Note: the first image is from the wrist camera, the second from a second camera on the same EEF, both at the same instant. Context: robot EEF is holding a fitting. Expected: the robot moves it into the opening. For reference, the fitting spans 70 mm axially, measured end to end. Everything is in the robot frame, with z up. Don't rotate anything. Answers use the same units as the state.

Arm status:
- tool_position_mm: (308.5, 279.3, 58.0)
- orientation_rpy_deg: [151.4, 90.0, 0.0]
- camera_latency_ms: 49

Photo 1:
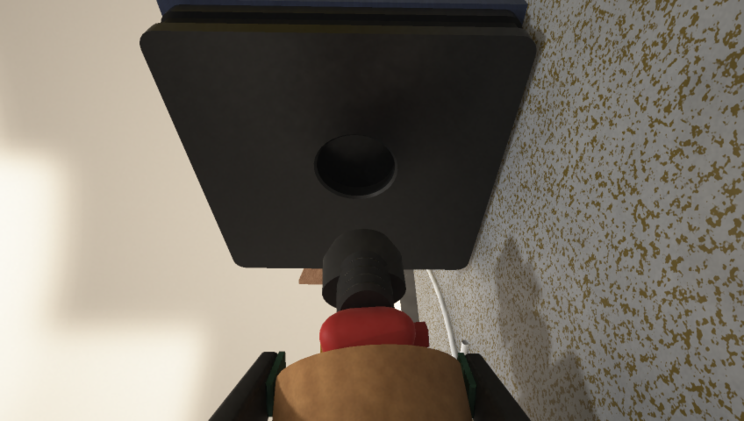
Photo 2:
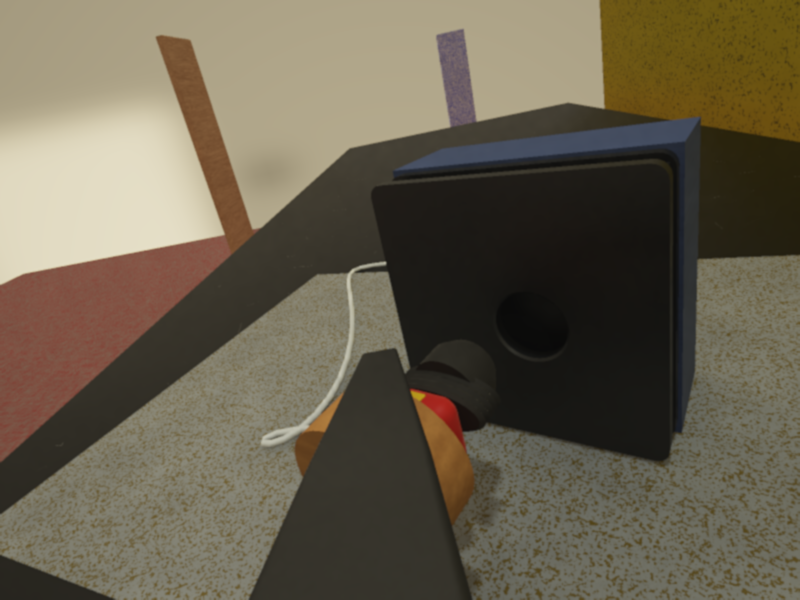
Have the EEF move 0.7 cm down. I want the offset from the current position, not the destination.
(0.0, 0.0, -7.0)
